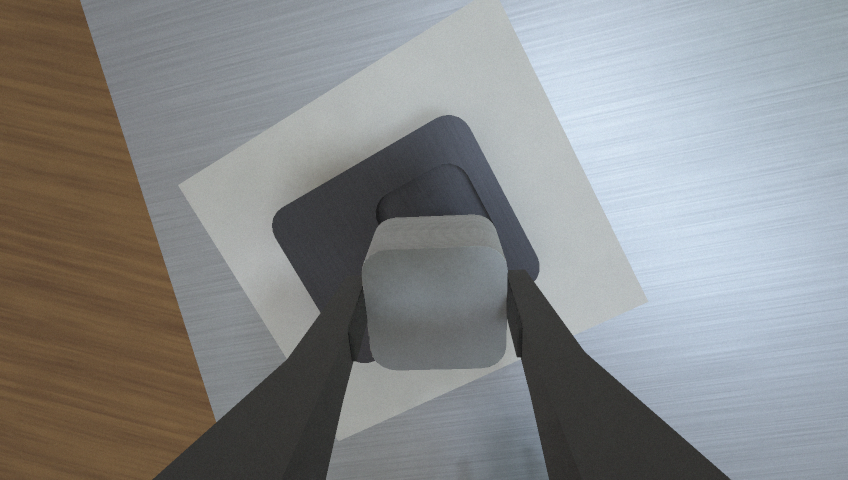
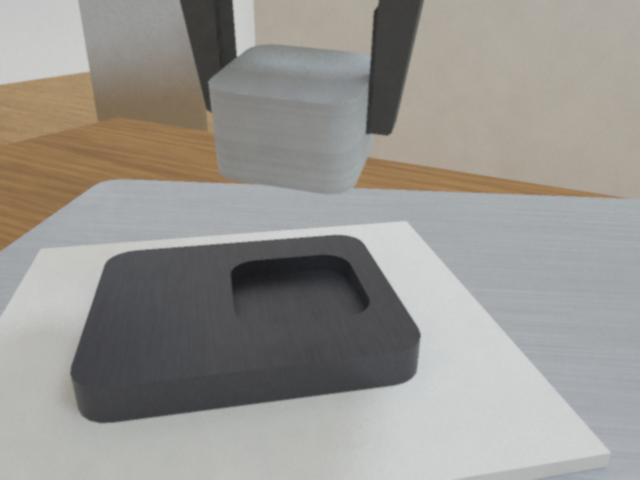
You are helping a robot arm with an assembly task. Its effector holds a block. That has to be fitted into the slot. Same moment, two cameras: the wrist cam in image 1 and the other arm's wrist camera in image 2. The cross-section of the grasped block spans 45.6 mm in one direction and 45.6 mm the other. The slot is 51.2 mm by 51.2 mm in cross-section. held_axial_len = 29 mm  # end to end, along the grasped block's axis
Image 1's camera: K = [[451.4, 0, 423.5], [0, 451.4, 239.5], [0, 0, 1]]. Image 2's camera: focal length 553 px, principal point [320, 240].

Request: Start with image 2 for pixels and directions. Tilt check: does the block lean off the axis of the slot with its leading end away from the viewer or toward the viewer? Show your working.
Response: If it were straight, the block would be seen about 74° from end-on
It's seen about 63° from end-on
Its rear end leans 74 - 63 = 11° toward the viewer, so its leading end points away from the viewer
So: away
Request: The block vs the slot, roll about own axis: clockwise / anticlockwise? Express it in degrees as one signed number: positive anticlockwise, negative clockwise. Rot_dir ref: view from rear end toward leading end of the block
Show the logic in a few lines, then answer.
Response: Across its leading end, its midline runs from [236, 145] to [365, 163]
Matched to the slot, that would run from [231, 159] to [364, 149]
So it's rolled about 27° clockwise
So: -27
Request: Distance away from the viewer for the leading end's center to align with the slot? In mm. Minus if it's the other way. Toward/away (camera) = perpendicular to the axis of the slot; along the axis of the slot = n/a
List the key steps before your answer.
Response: Leading end at [299, 154], slot at [297, 285]
Gap along the axis ≈ 56.4 mm
Pushed straight in, it lands at [300, 297]
Its miss has a component of 12.1 px toward the viewer
Scale that way ≈ 1.29 px/mm
Offset = 12.1 / 1.29 = 9.4 mm
So: 9.4
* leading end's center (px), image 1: [436, 272]
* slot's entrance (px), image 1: [436, 225]
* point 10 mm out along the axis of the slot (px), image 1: [434, 229]
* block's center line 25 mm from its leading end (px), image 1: [436, 306]
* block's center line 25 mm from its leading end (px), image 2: [298, 82]
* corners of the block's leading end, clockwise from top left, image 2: [259, 119], [377, 134], [349, 198], [209, 177]
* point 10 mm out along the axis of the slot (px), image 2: [296, 263]
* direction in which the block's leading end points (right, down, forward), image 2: [-0.01, 0.81, 0.59]
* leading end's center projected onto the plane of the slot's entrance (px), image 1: [444, 242]
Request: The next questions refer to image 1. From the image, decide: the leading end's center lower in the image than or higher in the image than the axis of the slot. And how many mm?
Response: lower, 8.4 mm
